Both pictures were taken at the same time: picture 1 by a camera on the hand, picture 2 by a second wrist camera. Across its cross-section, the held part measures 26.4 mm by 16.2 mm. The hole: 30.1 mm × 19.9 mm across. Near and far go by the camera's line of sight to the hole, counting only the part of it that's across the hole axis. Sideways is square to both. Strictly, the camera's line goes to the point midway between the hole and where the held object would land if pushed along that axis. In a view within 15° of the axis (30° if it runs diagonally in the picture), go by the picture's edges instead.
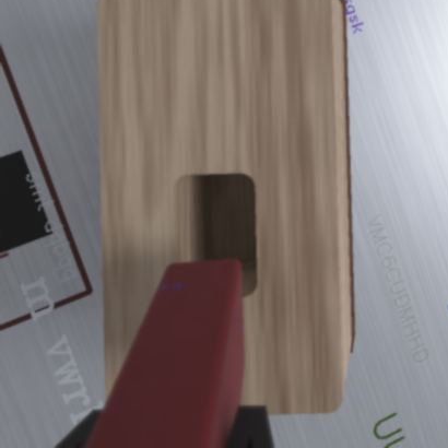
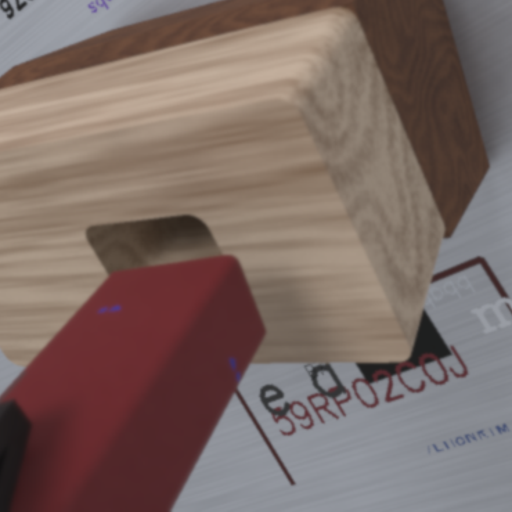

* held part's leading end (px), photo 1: (205,318)
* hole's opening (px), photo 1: (215,235)
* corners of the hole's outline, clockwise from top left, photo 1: (173,175), (254,172), (258,296), (176,299)
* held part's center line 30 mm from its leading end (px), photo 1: (184,401)
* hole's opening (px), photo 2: (160,260)
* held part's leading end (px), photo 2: (185,304)
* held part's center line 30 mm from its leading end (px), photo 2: (90,437)
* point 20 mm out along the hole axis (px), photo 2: (104,342)
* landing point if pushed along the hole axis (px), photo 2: (218,249)
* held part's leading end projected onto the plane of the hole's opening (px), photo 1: (222,296)
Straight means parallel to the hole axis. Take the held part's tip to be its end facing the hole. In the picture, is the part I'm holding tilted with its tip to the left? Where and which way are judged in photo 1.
Yes
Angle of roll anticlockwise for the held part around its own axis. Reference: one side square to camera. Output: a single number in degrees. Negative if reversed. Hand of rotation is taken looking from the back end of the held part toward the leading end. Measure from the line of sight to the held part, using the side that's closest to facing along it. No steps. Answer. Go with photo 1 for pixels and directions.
+16
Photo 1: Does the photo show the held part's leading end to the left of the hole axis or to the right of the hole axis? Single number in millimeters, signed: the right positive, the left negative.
+1.7
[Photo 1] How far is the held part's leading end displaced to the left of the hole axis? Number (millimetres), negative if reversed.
-1.7
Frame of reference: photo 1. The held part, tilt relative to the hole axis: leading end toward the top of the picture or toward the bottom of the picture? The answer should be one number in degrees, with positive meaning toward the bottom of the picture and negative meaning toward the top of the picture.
-6
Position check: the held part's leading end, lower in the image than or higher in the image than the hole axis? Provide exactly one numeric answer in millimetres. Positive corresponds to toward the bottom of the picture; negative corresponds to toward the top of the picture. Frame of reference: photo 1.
+14.7
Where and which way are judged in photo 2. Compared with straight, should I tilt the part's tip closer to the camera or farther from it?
Closer to the camera.
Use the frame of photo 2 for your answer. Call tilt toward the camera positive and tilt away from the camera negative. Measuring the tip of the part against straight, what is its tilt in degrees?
-11°
